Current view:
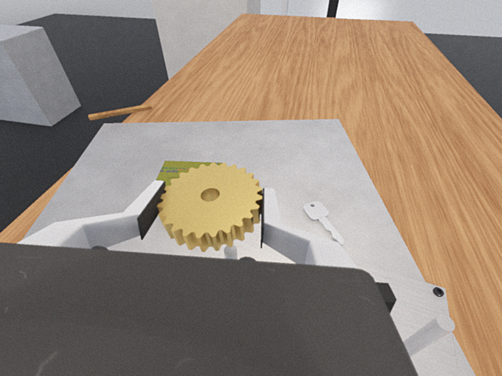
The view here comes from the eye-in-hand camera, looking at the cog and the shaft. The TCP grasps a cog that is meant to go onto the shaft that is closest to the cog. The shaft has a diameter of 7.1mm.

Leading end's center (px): (213,209)
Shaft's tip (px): (230,250)
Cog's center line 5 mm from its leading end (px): (211,201)
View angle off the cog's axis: 43°
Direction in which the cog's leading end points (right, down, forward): [0.07, 0.72, 0.69]
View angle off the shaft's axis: 33°
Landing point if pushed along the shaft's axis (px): (220,253)
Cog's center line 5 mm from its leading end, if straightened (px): (212,201)
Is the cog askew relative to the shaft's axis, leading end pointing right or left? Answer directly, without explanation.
Right
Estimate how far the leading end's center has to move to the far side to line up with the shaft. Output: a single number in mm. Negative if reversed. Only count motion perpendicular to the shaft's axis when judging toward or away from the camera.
0.9
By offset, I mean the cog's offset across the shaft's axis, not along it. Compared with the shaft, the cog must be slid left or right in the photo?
Right
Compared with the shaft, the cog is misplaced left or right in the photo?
Left
